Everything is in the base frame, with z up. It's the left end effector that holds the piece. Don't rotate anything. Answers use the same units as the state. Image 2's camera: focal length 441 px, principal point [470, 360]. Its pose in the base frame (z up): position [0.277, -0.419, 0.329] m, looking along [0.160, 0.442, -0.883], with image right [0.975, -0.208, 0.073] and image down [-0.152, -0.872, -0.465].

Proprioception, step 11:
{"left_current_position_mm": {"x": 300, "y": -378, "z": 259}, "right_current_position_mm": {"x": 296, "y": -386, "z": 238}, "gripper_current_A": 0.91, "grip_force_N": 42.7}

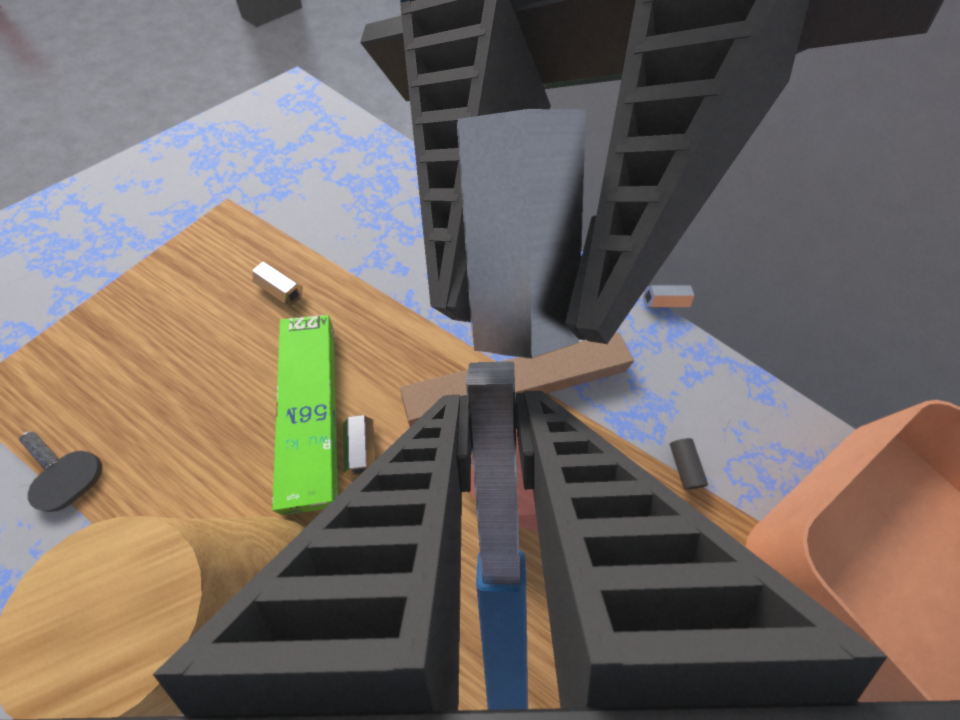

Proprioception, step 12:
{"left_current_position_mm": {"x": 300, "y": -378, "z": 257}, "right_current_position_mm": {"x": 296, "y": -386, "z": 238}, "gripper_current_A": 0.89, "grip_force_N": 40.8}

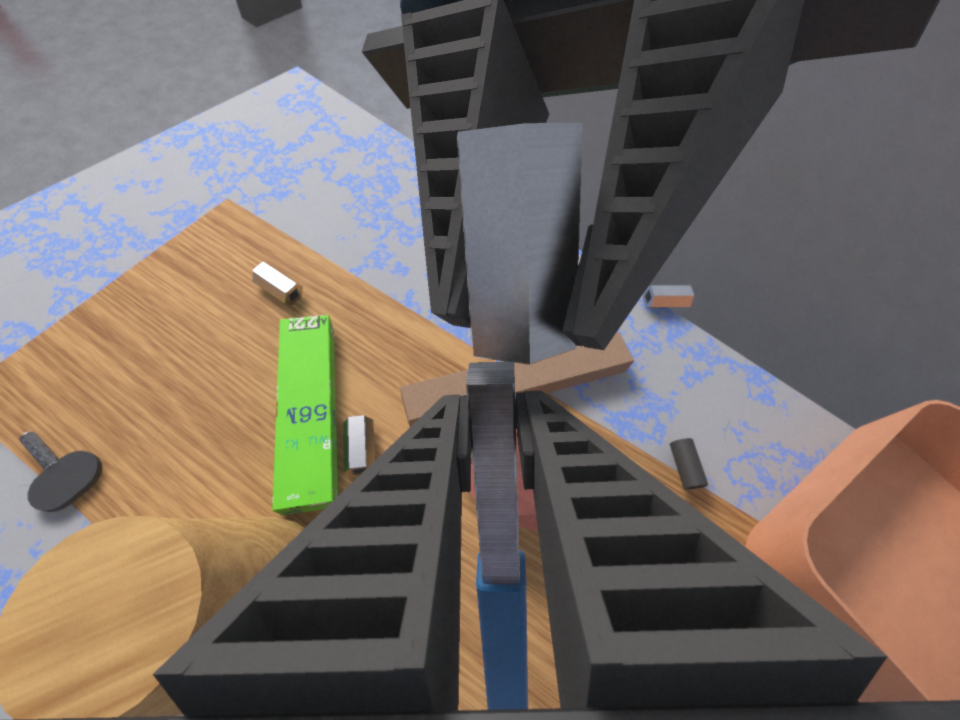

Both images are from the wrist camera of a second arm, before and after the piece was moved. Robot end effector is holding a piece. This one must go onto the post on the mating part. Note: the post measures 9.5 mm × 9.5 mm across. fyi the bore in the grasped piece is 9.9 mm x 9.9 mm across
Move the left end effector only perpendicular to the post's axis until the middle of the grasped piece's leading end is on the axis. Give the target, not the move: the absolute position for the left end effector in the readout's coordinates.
{"x": 294, "y": -378, "z": 257}
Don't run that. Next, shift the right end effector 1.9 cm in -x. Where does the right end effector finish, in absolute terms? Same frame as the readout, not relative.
{"x": 277, "y": -386, "z": 238}
